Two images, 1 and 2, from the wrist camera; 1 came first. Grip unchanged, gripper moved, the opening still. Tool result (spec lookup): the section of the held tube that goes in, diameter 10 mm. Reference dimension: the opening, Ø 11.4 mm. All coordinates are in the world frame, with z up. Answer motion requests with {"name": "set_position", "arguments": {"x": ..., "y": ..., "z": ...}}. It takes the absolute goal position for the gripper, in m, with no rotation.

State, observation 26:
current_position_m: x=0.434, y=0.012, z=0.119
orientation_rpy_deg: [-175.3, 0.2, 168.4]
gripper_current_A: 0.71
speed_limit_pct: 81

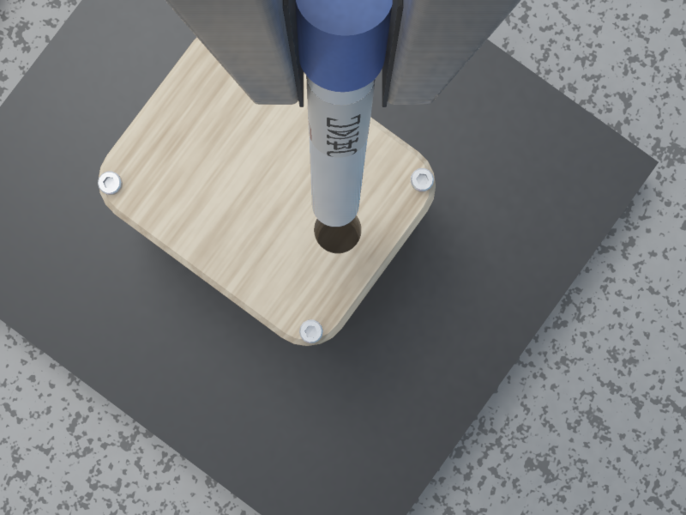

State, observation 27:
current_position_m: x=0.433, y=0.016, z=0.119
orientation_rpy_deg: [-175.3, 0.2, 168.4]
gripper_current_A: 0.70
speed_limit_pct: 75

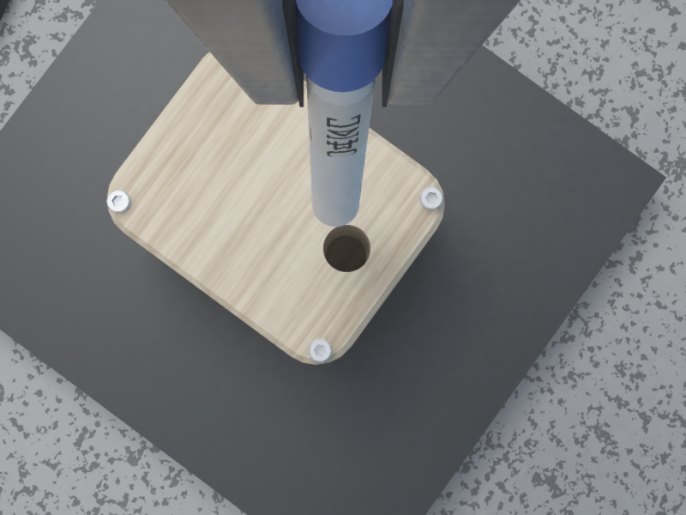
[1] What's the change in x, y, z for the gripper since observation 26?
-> x=-0.001, y=0.004, z=0.000
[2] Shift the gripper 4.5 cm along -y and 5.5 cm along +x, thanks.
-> {"name": "set_position", "arguments": {"x": 0.488, "y": -0.029, "z": 0.119}}
